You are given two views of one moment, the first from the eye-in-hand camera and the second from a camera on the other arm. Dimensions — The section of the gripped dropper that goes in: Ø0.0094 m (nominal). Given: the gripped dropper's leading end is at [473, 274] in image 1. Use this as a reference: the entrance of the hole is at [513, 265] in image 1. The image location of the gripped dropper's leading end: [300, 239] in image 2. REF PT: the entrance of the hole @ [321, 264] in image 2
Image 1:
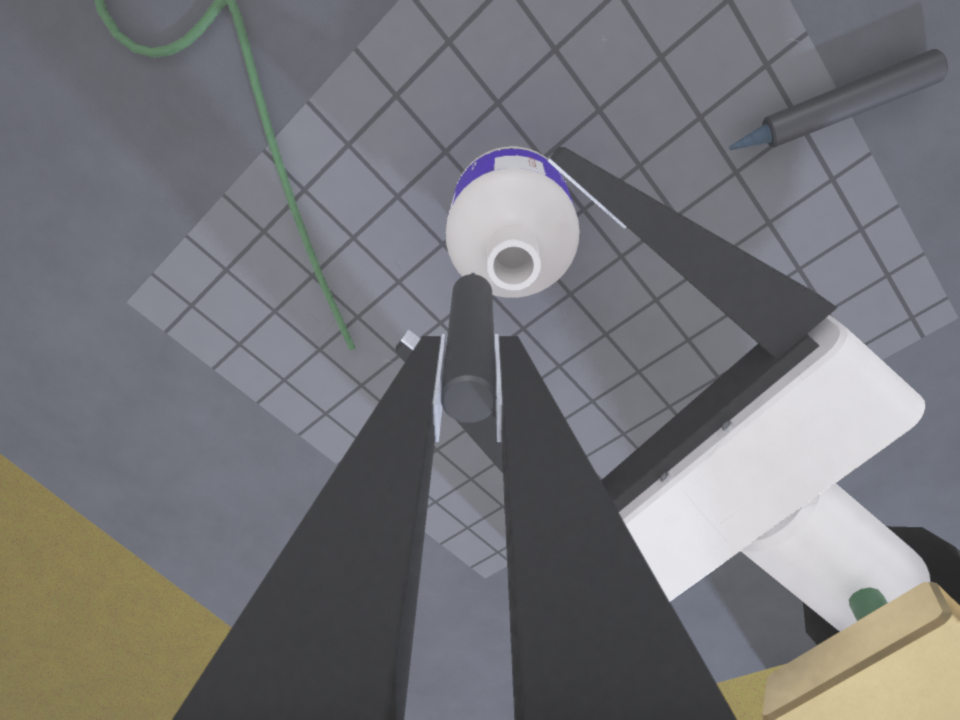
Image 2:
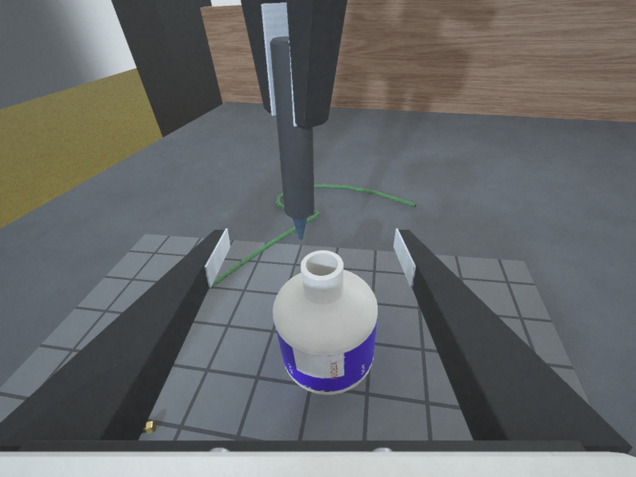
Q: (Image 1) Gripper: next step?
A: Swing the gripped dropper's rear end 3° away from the camera, pivoting on its tip. Shift the gripped dropper 16.7 mm right. Then slide it straight in.
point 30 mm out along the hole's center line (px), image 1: [514, 297]
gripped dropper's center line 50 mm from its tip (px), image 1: [471, 328]
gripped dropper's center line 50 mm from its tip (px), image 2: [296, 153]
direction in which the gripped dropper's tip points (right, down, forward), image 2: [0.01, 0.78, 0.63]
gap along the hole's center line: 7.5 mm
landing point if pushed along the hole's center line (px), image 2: [302, 249]
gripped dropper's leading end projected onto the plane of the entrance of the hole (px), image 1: [473, 267]
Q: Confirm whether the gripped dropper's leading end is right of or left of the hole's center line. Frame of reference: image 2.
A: left
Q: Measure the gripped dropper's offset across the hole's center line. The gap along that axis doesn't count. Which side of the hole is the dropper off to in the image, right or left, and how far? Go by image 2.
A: Left, 9.9 mm
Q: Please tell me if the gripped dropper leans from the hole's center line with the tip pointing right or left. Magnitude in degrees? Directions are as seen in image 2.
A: left, 3°
